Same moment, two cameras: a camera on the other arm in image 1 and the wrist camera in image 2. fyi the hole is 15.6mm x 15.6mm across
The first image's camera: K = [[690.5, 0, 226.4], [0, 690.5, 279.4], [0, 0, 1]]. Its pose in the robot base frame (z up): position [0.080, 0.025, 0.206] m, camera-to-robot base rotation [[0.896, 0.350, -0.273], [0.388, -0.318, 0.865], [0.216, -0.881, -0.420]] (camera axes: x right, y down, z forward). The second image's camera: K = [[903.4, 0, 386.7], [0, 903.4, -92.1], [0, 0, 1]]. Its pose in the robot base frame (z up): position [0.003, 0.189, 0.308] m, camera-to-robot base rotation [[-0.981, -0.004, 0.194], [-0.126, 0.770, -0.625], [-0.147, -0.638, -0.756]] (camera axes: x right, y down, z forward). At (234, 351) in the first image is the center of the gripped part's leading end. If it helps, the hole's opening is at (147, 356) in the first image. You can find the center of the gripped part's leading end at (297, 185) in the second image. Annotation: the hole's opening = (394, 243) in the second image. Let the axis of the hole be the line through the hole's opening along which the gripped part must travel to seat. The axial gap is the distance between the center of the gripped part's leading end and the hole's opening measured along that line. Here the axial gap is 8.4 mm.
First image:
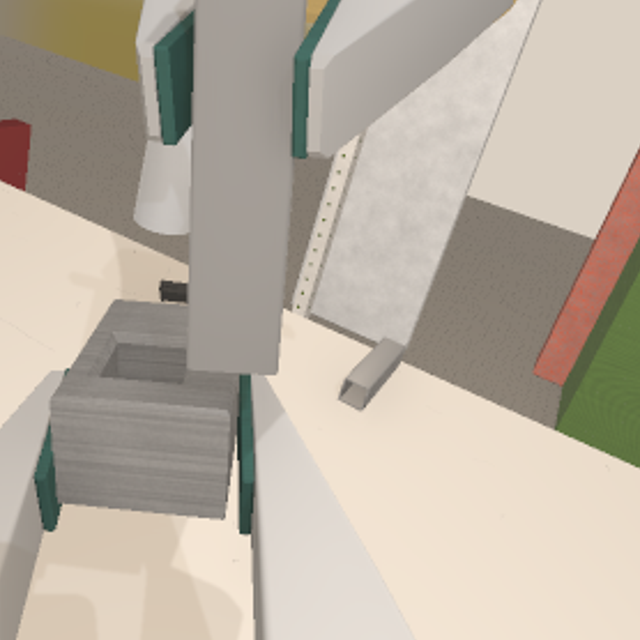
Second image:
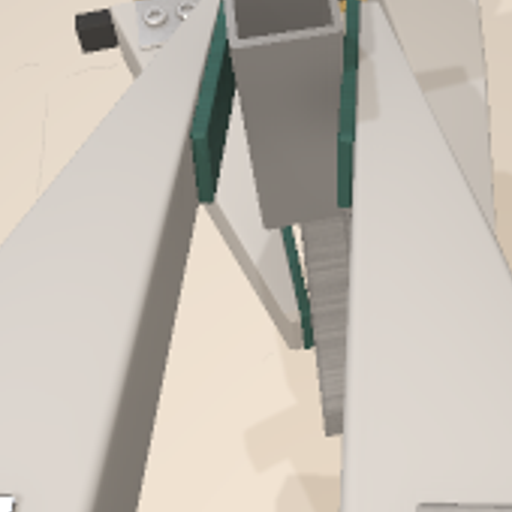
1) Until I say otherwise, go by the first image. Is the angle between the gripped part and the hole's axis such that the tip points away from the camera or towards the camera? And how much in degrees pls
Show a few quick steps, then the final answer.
If it were straight, the gripped part would be seen about 63° from end-on
It's seen about 63° from end-on
Its tail end leans 63 - 63 = 0°
Answer: 0 degrees
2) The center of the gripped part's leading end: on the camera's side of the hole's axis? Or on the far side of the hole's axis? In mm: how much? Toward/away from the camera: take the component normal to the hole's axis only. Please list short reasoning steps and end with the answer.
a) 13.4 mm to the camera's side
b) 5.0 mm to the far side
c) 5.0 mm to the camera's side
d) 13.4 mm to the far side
The first image: tip at (234, 351), hole at (147, 356)
The second image: tip at (297, 185), hole at (394, 243)
Let g be the gap along the axis, d the offset away from the first image's camera, and s the offset to the right in the first image
s ≈ 15.6 mm
In the first image it looks 0.7 mm out along the axis: 0.89 g + 0.46 d - 0.03 s = 0.7
In the second image it looks 7.8 mm out along the axis: 0.32 g - 0.86 d - 0.41 s = 7.8
Solving: g = 8.3 mm, d = -13.4 mm
Answer: a
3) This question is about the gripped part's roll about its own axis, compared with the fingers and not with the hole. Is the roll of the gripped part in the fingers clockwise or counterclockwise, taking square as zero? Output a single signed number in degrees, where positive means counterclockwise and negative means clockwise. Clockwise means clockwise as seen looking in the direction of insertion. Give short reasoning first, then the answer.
Across its tip, its midline runs from (190, 348) to (277, 354)
Square in the fingers, that would run from (192, 344) to (276, 359)
So it's rolled about 13° counterclockwise
Answer: +13
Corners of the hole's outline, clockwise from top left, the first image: (117, 335), (193, 342), (181, 379), (97, 372)
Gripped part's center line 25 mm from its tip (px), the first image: (241, 210)
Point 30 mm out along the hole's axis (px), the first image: (148, 205)
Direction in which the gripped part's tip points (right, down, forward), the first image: [-0.04, 0.93, 0.36]
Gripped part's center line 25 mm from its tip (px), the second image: (292, 128)
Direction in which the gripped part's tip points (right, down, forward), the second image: [-0.04, 0.63, 0.78]
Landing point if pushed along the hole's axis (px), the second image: (299, 201)
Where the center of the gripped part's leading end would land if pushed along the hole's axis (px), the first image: (231, 394)
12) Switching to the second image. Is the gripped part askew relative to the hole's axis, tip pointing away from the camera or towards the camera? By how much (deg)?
0 degrees
